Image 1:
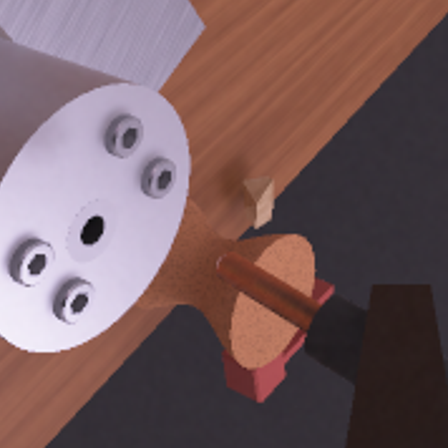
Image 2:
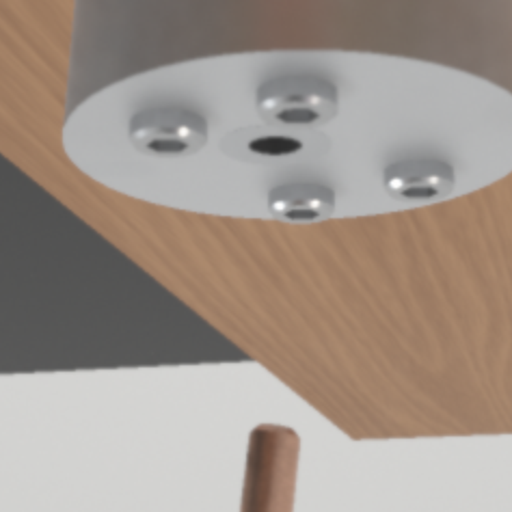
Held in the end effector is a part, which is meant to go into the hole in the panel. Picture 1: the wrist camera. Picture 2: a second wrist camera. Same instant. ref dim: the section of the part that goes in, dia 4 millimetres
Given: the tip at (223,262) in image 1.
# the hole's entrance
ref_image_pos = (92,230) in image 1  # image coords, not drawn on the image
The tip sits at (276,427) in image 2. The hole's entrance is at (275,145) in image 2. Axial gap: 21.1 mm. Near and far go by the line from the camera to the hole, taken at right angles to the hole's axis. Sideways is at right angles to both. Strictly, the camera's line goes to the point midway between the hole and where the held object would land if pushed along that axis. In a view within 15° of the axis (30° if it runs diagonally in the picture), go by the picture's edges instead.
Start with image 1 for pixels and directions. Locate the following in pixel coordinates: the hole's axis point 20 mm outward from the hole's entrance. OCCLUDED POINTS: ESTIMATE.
(195,276)

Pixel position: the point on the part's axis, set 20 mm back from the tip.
(336,332)

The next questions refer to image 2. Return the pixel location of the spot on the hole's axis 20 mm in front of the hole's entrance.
(276,401)

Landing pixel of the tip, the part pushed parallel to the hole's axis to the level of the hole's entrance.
(274,163)

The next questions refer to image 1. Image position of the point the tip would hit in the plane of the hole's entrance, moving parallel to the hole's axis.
(115,216)

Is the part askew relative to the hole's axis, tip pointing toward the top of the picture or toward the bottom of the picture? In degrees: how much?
Up, 7 degrees

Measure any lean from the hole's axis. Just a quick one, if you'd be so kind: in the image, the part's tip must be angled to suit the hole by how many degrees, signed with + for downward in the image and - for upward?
+7°

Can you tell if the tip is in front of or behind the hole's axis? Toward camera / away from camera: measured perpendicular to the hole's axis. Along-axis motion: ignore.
Behind

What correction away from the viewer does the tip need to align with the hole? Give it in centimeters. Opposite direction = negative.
-0.31
